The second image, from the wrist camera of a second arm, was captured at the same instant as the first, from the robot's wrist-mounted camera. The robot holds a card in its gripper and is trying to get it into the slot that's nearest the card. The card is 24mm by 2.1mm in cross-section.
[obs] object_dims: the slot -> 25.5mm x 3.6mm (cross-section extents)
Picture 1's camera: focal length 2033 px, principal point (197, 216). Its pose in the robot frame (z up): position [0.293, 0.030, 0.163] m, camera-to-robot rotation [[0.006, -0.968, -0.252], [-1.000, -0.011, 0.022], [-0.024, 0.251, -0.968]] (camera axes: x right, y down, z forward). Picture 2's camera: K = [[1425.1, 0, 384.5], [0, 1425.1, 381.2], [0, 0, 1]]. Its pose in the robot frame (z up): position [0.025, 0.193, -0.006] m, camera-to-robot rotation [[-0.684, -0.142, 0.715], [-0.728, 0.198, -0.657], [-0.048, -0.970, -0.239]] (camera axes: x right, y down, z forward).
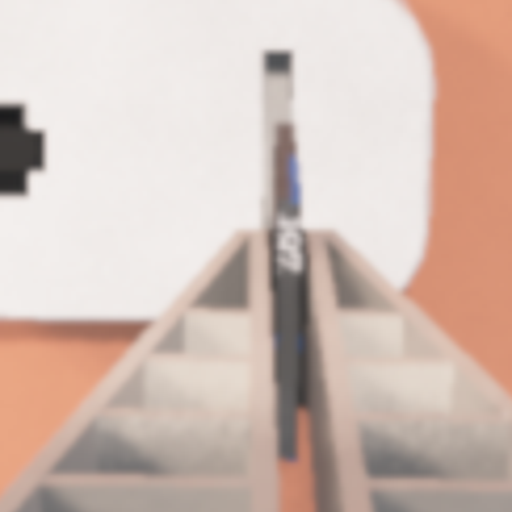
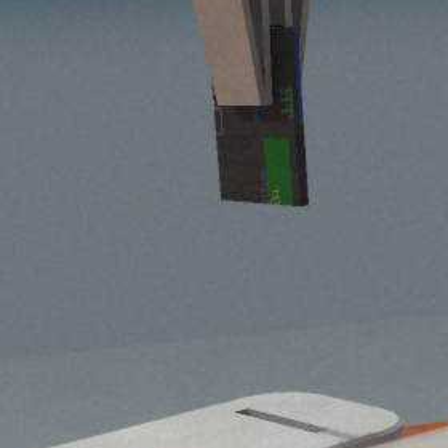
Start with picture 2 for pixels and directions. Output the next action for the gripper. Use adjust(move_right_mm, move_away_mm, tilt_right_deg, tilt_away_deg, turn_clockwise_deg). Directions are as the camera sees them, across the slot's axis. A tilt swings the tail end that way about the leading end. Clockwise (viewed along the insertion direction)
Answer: adjust(0.5, -0.6, 0, 0, 0)
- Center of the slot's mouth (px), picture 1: (276, 152)
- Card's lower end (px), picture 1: (282, 237)
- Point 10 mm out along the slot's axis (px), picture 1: (278, 171)
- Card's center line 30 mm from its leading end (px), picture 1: (287, 325)
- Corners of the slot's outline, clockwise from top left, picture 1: (263, 50), (293, 50), (289, 252), (260, 252)
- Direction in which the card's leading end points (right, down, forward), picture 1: [0.03, -0.25, 0.97]
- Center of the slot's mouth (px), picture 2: (280, 420)
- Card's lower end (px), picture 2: (263, 202)
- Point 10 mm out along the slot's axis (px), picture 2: (277, 370)
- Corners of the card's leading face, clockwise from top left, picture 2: (221, 200), (229, 199), (308, 205), (300, 206)
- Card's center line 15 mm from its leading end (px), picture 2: (257, 122)
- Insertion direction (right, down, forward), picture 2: [0.05, 0.97, 0.24]
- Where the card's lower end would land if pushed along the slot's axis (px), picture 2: (278, 419)
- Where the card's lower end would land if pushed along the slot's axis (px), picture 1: (276, 146)
